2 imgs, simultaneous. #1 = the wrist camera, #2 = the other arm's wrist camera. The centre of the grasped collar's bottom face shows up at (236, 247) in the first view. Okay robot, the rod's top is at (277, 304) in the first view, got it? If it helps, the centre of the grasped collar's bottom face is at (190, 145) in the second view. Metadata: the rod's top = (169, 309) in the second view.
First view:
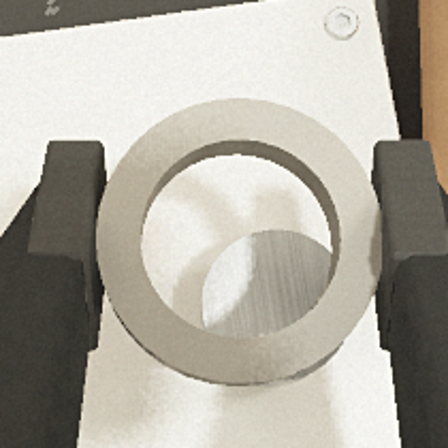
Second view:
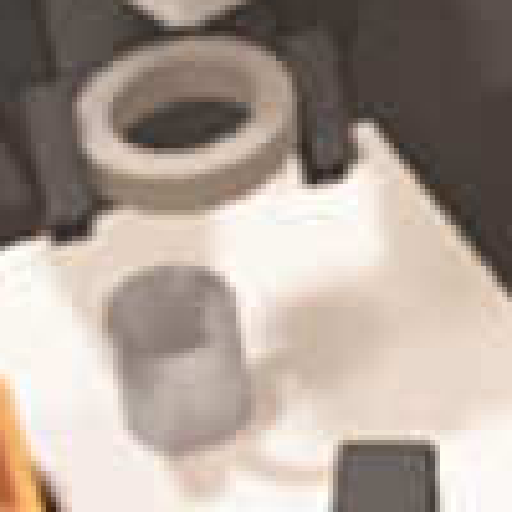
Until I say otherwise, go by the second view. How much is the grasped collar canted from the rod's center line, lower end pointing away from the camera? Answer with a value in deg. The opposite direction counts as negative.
1
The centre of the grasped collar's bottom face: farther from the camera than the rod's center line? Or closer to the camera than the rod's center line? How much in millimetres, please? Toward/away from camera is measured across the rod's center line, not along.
Closer, 1.9 mm
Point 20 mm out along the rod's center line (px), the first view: (288, 284)
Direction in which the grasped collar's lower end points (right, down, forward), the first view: [-0.07, 0.21, 0.97]
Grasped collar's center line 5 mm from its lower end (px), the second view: (184, 114)
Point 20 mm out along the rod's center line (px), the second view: (150, 195)
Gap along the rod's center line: 28.5 mm
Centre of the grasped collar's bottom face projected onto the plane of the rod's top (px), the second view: (215, 310)
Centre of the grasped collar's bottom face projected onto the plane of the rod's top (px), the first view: (230, 283)
